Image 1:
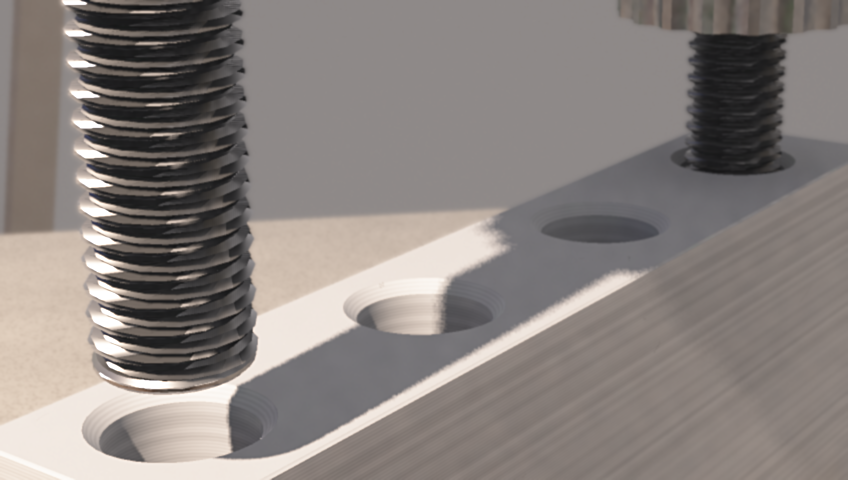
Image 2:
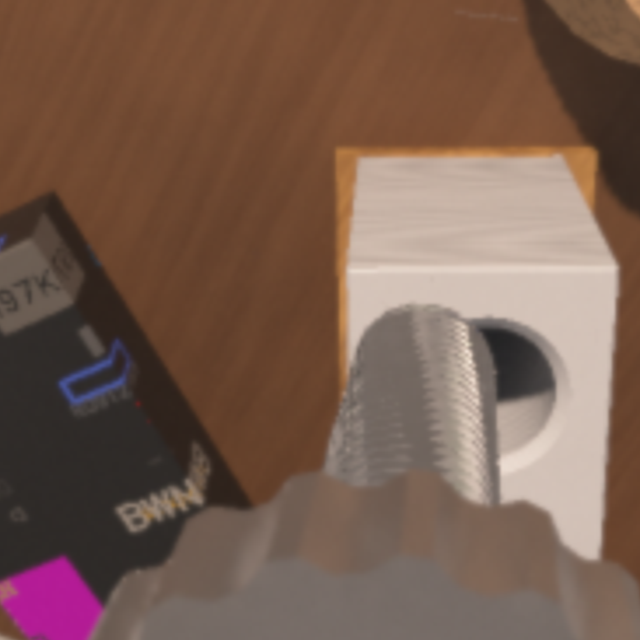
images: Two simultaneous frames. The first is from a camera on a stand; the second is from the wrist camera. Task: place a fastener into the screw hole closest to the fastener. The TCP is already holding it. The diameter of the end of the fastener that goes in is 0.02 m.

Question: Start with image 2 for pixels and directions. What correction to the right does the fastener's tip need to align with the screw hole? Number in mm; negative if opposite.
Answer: +8.5
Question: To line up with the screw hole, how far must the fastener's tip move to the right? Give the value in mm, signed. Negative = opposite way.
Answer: +8.5
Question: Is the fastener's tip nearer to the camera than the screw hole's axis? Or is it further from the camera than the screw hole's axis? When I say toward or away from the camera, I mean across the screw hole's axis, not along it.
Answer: nearer
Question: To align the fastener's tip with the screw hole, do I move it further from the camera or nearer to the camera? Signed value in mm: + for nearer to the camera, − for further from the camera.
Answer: -10.2
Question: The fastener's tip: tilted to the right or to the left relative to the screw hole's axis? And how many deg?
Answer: right, 3°
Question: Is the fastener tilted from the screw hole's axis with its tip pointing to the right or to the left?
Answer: right
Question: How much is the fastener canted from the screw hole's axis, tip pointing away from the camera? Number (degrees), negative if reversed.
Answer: +2
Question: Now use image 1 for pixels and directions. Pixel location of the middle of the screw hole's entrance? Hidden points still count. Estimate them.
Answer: [180, 420]
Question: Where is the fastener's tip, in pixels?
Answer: [175, 360]
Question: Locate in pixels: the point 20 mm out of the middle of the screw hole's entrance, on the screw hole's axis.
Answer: [170, 273]
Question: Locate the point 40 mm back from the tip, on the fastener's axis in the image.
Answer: [154, 27]
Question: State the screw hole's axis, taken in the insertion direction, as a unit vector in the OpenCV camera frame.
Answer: [0.02, 0.95, 0.31]
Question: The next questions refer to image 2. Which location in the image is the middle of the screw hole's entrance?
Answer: [486, 398]
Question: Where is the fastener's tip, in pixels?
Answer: [422, 371]
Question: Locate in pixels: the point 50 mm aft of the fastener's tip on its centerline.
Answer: [407, 511]
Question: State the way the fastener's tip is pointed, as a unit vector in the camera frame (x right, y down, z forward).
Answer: [0.07, -0.39, 0.92]
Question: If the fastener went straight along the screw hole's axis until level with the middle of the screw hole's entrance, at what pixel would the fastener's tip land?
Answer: [421, 339]
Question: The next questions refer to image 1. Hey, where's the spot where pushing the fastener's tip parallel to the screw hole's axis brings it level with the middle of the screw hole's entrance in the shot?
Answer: [182, 465]
